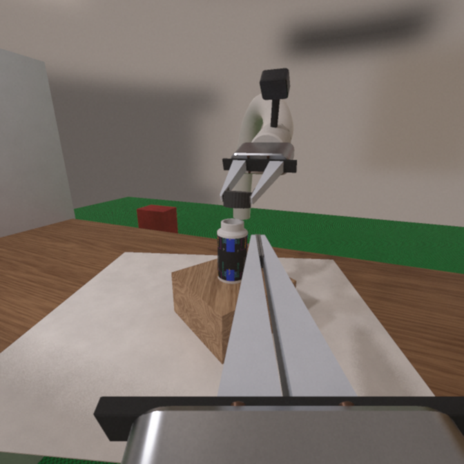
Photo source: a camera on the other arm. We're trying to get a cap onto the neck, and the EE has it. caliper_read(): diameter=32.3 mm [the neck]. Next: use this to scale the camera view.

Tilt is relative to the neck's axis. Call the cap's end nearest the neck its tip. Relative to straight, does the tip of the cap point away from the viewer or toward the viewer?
toward
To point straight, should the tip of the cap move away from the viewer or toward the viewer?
away
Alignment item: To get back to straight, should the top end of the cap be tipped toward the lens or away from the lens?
The top end should be tipped 5.9° toward the lens.
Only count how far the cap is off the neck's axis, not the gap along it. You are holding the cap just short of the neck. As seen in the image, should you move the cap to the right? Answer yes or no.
No
